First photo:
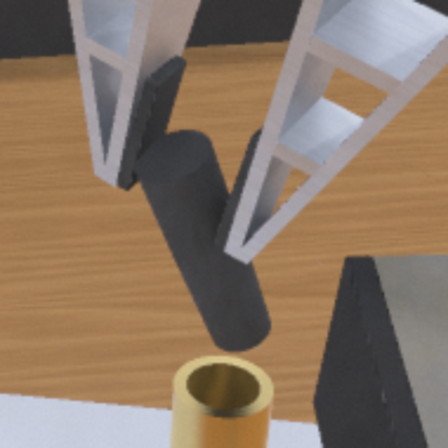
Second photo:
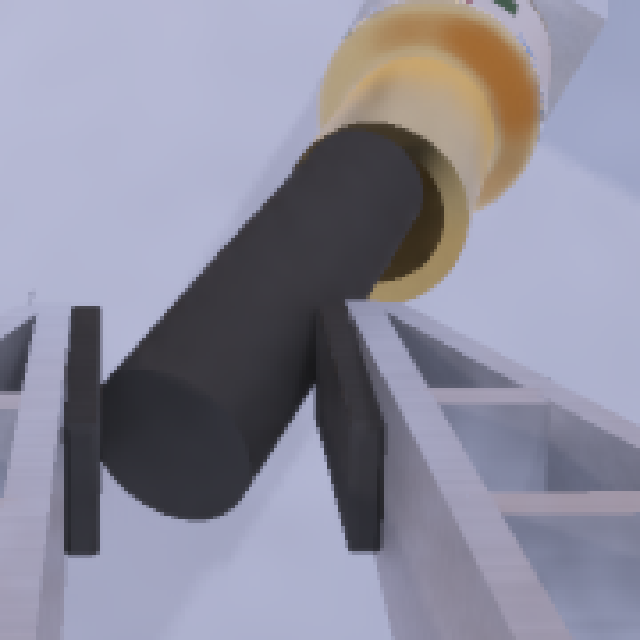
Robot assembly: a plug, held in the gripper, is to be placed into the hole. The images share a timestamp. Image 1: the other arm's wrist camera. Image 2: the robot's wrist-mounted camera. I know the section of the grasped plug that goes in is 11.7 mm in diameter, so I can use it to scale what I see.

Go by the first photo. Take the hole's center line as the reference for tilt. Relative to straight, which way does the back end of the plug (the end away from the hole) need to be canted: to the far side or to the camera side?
Far side

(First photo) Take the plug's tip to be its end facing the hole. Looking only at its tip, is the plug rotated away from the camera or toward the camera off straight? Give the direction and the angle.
Away from the camera, 10.5°

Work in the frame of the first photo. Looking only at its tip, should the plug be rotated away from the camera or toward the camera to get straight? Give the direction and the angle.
Toward the camera, 10.5°

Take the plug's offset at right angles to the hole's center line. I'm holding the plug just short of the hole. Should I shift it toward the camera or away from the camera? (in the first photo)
I should shift it toward the camera.

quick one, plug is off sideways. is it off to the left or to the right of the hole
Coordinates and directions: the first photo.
to the right

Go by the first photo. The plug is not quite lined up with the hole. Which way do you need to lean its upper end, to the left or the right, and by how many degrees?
To the right, 19.4°

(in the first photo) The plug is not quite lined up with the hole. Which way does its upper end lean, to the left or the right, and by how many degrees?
To the left, 19.4°

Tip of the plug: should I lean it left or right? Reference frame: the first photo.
Left.
